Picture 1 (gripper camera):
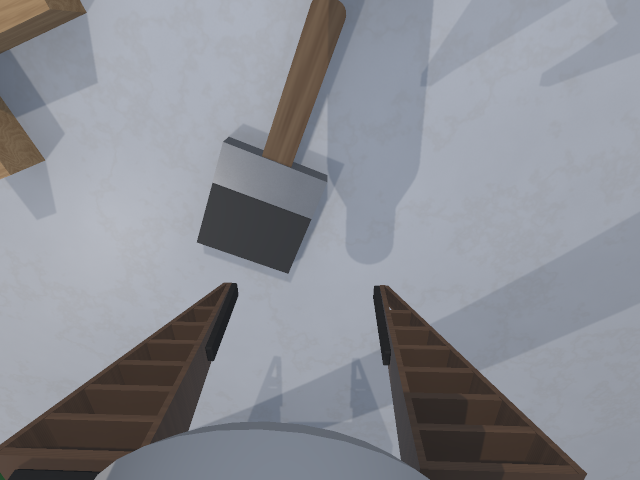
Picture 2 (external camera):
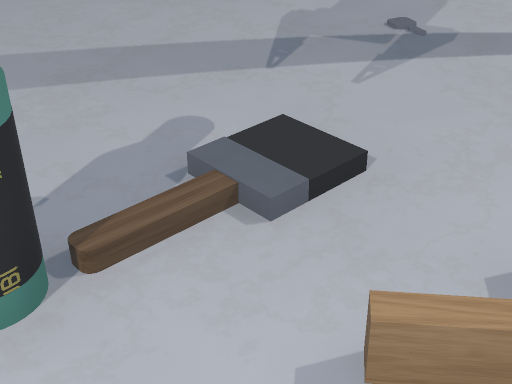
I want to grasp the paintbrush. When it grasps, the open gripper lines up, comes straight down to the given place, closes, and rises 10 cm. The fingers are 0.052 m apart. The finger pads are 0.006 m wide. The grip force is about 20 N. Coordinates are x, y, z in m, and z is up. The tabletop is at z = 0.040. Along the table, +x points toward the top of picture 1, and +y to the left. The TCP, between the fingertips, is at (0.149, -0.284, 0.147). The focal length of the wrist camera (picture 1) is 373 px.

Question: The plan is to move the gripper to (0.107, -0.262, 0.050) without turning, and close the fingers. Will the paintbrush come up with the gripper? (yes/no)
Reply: no

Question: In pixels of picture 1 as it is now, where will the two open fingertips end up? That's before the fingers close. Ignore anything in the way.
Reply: (244, 254) and (322, 255)

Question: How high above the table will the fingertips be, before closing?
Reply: 0.010 m

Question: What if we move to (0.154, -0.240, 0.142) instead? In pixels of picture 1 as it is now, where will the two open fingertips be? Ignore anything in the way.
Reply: (128, 269) and (259, 271)

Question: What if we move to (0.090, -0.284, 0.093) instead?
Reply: (269, 317) and (358, 319)
